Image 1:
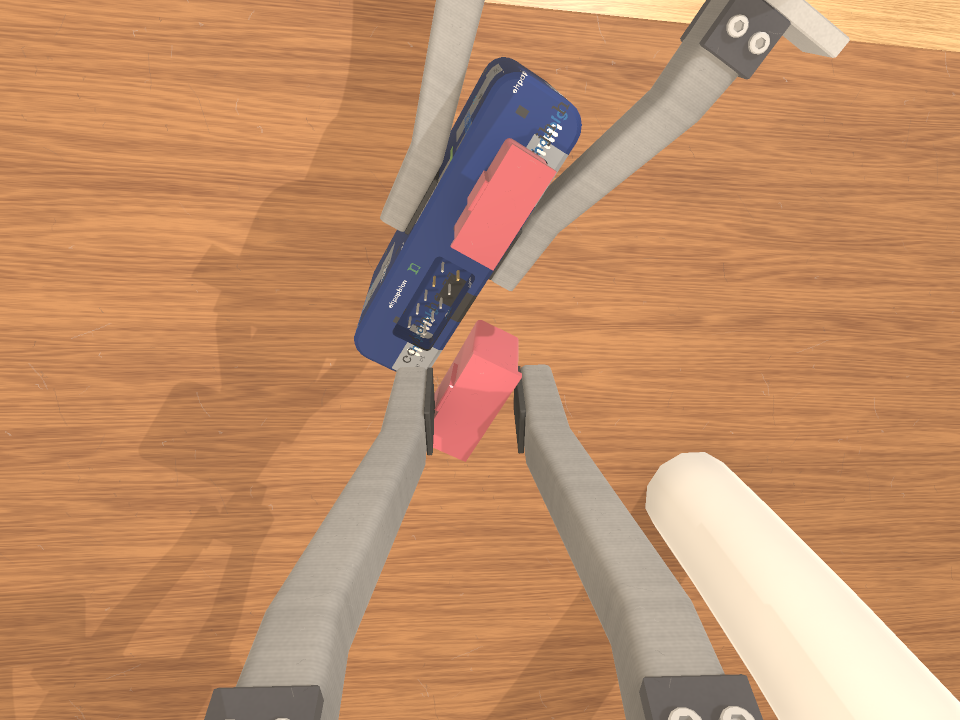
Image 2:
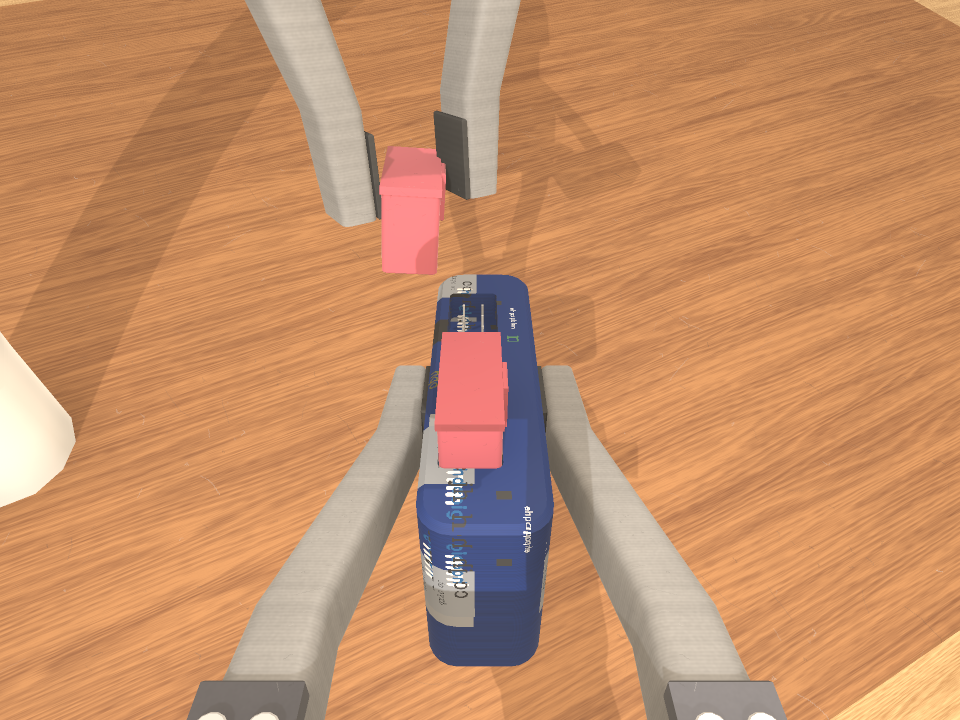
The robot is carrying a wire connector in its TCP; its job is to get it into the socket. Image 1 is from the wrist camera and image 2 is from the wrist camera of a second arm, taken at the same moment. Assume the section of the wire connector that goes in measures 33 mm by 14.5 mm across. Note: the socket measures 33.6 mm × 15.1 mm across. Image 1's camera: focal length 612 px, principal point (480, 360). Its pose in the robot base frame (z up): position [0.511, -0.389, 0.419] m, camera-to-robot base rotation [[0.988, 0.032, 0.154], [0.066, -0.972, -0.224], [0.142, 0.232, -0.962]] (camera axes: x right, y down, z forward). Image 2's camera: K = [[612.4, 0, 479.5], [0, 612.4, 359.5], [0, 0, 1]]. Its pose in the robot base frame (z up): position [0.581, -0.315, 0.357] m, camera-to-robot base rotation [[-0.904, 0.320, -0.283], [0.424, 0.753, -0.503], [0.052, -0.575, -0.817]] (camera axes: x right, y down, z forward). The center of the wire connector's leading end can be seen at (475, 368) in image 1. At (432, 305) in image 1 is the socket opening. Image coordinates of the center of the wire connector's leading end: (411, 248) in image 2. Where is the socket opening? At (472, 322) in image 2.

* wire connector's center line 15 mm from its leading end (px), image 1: (471, 394)
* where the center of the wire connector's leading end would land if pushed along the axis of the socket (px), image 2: (416, 317)

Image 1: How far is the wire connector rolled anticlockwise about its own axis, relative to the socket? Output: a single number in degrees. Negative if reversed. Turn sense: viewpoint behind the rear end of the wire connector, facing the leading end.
+4

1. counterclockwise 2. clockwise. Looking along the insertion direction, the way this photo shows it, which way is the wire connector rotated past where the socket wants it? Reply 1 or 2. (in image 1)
1

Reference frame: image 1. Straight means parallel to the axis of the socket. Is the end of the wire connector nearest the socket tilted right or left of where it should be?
right

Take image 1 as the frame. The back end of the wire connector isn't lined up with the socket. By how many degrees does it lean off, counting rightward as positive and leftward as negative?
-6°
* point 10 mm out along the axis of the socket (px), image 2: (472, 293)

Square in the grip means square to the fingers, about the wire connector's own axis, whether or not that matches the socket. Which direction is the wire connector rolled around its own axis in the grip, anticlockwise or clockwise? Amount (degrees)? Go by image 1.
28° clockwise

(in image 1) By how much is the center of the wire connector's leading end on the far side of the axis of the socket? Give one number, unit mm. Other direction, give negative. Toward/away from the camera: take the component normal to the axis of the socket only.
+10.6
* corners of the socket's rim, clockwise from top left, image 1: (437, 254), (477, 276), (428, 352), (390, 333)
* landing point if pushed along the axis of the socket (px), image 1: (473, 333)
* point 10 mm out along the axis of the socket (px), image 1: (431, 318)
